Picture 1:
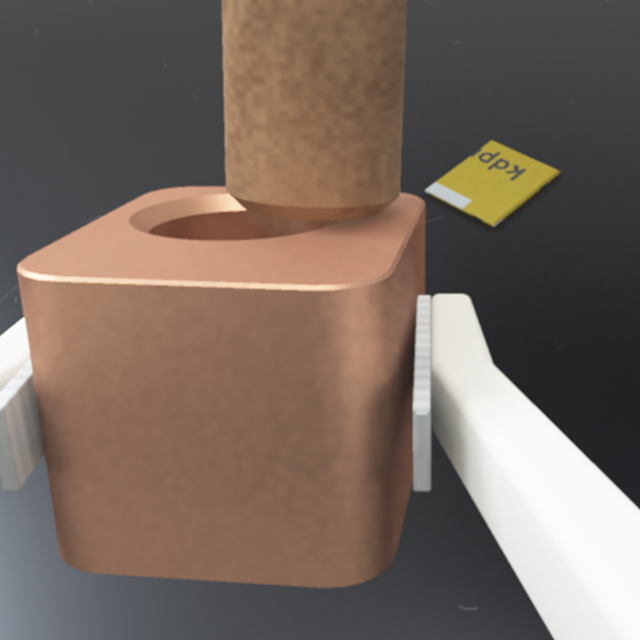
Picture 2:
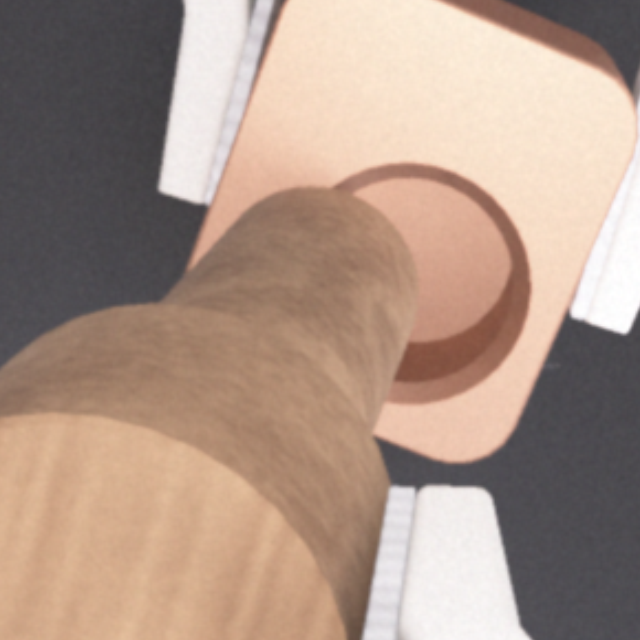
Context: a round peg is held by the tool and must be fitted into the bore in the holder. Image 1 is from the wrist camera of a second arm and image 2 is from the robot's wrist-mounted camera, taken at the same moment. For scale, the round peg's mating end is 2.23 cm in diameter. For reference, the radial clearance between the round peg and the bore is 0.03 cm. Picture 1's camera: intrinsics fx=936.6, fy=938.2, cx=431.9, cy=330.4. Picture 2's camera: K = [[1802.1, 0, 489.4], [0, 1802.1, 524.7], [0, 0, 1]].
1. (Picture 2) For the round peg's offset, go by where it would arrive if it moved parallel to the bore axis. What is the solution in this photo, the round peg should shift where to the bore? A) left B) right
B
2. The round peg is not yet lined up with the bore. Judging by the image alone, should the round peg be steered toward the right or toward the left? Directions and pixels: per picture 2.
Toward the right
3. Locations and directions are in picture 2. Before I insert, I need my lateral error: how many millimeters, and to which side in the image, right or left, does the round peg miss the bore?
10 mm, left
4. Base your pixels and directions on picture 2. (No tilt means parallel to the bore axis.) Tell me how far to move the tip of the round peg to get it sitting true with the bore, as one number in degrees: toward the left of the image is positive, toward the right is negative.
3°
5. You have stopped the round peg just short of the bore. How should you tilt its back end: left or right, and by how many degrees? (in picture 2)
Right, 3°
